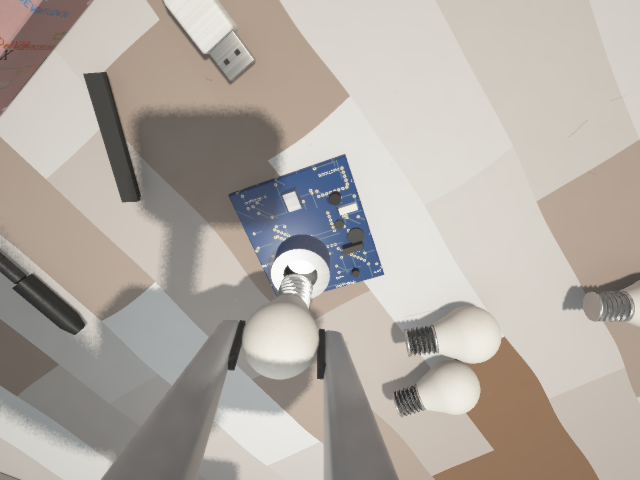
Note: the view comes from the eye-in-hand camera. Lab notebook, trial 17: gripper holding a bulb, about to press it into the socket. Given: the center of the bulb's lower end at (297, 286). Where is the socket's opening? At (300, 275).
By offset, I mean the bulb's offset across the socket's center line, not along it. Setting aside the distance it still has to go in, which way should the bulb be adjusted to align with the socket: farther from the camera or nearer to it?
Nearer
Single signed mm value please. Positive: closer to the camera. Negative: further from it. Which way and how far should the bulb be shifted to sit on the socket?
1
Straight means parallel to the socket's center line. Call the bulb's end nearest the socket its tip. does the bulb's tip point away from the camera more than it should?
no
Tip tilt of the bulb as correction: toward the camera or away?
As correction, the tip should be tilted 7.2° away from the camera.
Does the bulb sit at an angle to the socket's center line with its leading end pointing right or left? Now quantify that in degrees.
5.1° right
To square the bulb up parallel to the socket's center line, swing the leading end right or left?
left
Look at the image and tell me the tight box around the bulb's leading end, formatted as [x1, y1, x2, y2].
[281, 273, 313, 298]
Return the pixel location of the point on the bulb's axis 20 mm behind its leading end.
(287, 319)
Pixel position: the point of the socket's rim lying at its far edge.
(298, 289)
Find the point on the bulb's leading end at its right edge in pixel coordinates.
(312, 289)
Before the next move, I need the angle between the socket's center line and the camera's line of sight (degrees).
30.7
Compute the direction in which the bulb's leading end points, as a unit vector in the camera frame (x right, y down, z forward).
[0.14, -0.54, 0.83]
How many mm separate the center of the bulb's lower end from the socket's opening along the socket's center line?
7 mm
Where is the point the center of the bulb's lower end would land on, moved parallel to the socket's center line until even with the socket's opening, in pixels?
(298, 277)
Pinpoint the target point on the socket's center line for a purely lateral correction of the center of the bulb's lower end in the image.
(299, 284)
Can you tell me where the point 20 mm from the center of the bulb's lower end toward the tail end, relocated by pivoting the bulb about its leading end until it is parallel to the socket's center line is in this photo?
(292, 314)
